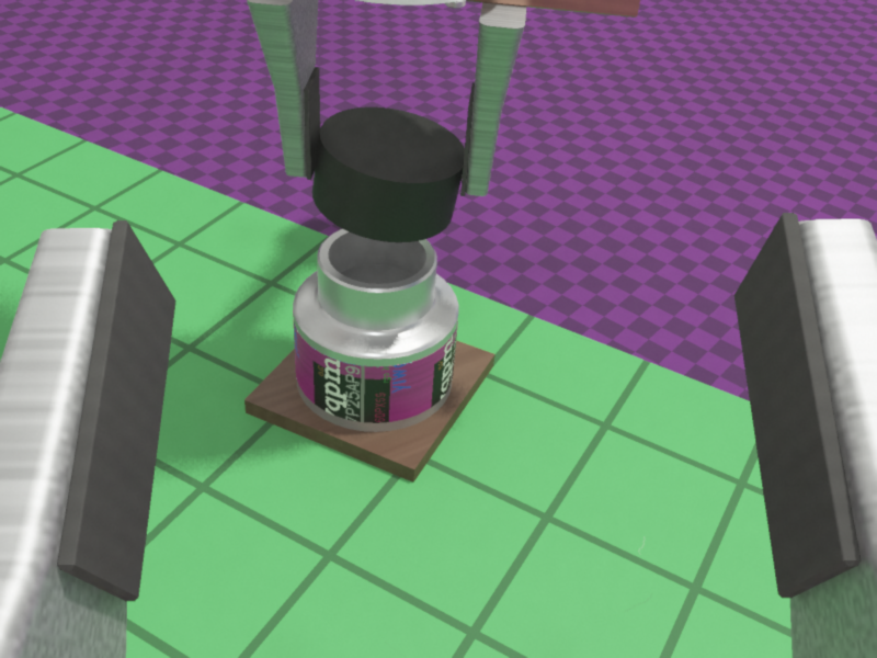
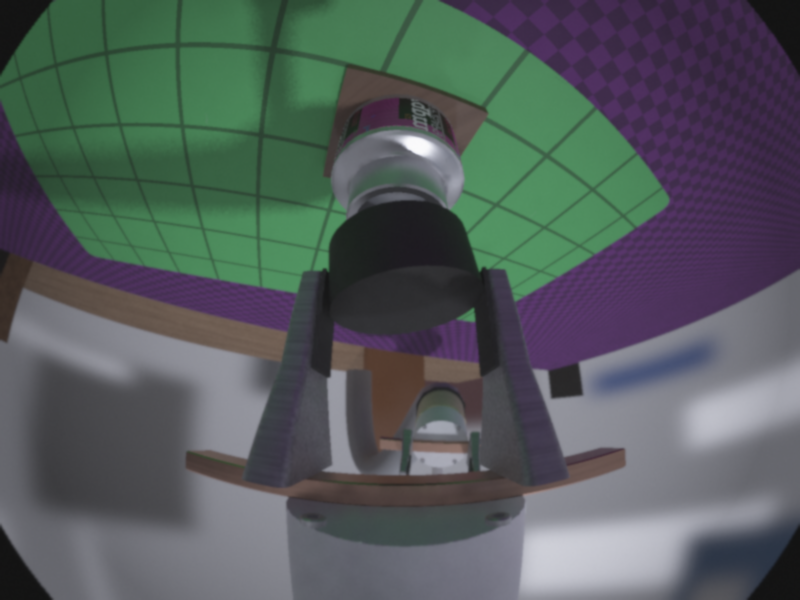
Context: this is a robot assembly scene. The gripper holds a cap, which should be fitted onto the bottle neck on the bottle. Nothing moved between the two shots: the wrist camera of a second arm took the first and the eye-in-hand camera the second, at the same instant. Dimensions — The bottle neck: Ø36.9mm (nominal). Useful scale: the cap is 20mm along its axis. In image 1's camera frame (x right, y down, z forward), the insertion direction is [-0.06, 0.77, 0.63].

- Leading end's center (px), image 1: (383, 201)
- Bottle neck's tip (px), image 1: (377, 254)
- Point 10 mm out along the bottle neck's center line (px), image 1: (378, 227)
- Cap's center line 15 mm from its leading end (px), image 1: (391, 158)
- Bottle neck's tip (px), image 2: (397, 222)
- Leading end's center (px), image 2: (398, 249)
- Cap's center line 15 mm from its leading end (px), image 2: (405, 291)
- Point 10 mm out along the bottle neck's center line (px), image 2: (397, 245)
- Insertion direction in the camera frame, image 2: [0.00, -0.91, 0.42]
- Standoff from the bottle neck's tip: 15.4 mm
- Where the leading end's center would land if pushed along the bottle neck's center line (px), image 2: (398, 212)
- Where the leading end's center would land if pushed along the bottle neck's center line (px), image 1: (381, 244)
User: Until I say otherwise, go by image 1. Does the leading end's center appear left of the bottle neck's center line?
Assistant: No
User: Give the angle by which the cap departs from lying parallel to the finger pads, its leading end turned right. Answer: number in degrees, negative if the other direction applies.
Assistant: -8
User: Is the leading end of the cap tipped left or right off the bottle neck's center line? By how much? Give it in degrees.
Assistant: 8° left
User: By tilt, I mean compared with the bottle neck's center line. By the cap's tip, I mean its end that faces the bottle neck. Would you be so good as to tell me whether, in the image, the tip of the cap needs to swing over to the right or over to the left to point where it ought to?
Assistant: It needs to swing 8° over to the right.
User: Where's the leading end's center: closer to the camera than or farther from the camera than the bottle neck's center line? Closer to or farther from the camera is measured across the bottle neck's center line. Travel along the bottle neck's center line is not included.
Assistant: Farther
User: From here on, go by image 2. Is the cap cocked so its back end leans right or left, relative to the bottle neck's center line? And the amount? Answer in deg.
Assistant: 8° right
